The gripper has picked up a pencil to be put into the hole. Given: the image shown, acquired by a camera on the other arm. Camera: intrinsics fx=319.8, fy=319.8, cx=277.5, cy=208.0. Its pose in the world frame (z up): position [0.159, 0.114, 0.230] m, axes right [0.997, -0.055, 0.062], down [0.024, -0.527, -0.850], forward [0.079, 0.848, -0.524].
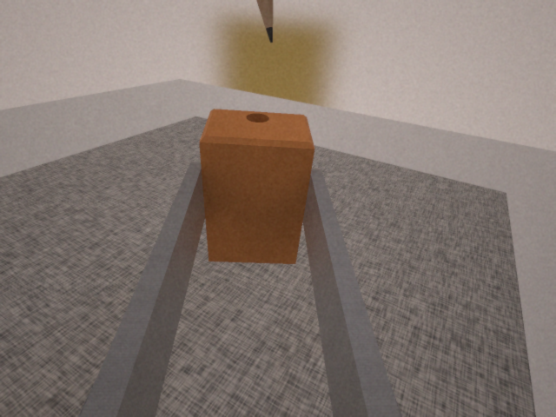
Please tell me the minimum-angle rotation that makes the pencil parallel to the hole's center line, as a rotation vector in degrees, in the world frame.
[25, 13, 1]

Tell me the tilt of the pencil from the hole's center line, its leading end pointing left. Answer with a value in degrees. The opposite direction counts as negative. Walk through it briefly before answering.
Leading end at (271, 42)
10 mm back along its center line: (266, 9)
If it were straight, that would be at (273, 7)
The difference has a component of 6.9 px left
At about 3.07 px/mm, that's 6.9 / 3.07 = 2.2 mm
Its rear end leans asin(2.2 / 10) = 13° that way, so its leading end points right
Answer: -13

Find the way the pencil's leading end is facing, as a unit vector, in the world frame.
[0.20, -0.32, -0.93]

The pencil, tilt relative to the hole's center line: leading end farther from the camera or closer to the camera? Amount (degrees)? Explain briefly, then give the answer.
If it were straight, the pencil would be seen about 79° from end-on
It's seen about 104° from end-on
Its rear end leans 104 - 79 = 25° farther from the camera, so its leading end points closer to the camera
Answer: 25° closer

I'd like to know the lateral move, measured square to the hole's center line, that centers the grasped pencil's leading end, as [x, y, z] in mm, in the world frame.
[-3.6, -0.4, 0.0]
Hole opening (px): (257, 117)
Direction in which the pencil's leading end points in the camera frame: [0.16, 0.96, 0.23]
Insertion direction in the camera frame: [-0.08, 0.78, 0.62]
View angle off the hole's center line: 68°
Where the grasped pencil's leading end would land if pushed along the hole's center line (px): (266, 118)
